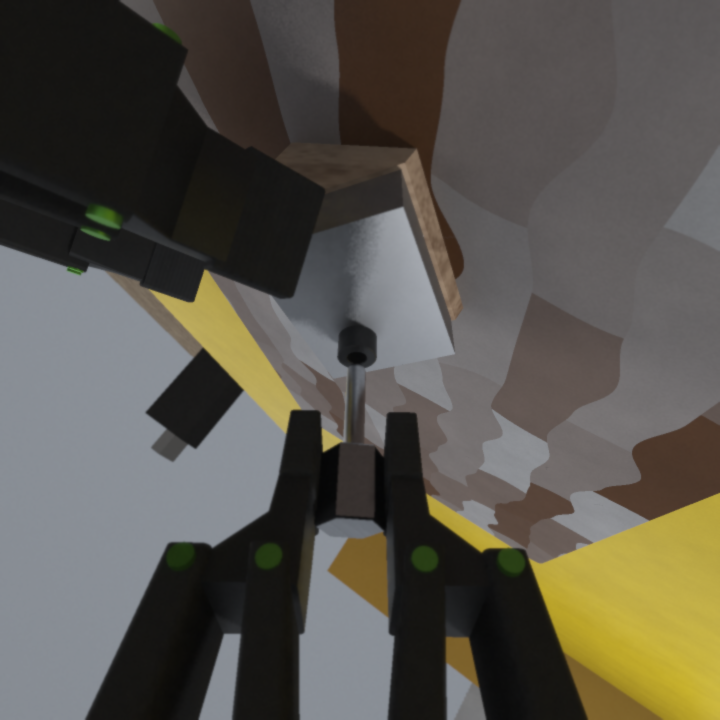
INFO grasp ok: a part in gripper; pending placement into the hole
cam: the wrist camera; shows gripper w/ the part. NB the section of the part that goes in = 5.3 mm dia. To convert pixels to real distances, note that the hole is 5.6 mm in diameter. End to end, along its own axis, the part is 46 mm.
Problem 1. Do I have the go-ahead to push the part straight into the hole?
Yes. It's lined up and straight, so slide it straight in.
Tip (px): (356, 364)
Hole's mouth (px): (356, 358)
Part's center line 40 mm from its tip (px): (351, 503)
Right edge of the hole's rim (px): (366, 358)
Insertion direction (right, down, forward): [0.01, -0.80, 0.60]
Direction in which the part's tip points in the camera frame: [0.01, -0.80, 0.60]
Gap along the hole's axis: 2.3 mm
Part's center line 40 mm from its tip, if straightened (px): (351, 503)
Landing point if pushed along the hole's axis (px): (356, 358)
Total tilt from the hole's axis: 0.1°
